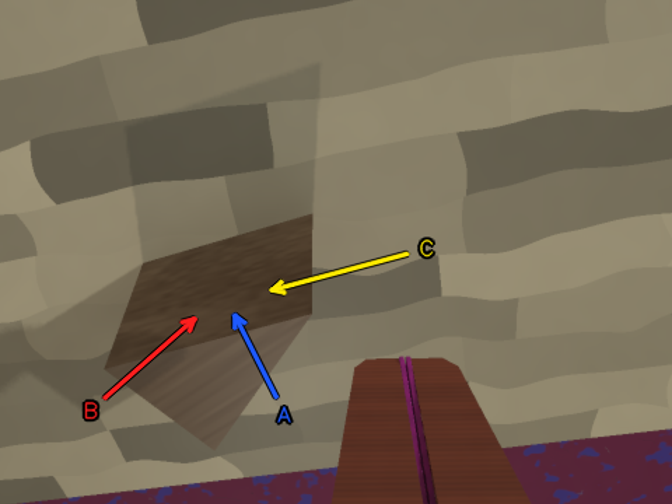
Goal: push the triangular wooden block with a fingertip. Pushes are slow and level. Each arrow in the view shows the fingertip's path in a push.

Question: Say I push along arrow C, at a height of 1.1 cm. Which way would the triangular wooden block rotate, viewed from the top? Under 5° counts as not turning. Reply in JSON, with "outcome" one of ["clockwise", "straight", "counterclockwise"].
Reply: {"outcome": "counterclockwise"}
